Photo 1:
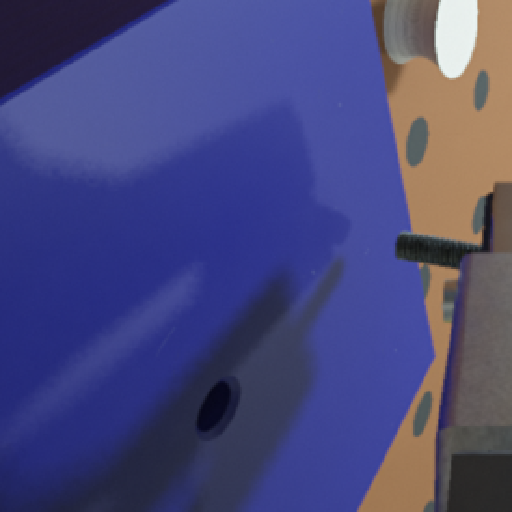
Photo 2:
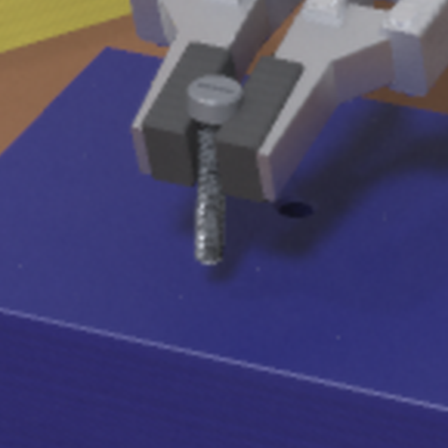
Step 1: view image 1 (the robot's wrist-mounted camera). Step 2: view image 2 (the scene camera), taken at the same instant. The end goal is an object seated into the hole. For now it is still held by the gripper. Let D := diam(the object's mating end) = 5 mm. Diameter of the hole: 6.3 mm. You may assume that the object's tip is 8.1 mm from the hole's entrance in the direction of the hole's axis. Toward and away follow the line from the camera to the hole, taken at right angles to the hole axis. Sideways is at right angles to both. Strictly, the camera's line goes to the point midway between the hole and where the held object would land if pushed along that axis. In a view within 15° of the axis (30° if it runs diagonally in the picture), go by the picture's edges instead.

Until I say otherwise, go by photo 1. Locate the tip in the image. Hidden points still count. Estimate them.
[400, 245]
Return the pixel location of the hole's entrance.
[219, 407]
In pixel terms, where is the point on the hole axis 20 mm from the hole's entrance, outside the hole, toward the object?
[353, 450]
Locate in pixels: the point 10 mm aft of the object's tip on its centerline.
[454, 254]
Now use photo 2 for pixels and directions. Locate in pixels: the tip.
[209, 257]
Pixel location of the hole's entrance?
[296, 206]
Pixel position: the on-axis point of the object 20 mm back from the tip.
[212, 157]
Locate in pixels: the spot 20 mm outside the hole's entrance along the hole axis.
[298, 109]
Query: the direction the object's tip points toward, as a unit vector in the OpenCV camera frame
[-0.07, 0.92, 0.39]
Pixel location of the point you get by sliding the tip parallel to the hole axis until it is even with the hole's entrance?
[208, 298]
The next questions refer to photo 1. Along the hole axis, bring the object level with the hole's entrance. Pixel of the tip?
[358, 235]
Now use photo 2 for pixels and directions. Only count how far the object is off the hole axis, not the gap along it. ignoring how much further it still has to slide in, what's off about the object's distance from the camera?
it's too close
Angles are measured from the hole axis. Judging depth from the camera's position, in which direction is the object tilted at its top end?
Toward the camera's position
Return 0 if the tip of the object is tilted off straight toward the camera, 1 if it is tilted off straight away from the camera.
1
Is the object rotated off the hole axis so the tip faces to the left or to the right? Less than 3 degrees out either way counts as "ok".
ok
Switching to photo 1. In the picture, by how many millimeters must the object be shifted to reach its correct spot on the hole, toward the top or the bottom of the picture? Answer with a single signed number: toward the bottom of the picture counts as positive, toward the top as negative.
+28.2 mm
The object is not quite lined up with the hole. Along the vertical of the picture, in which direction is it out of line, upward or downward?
Upward
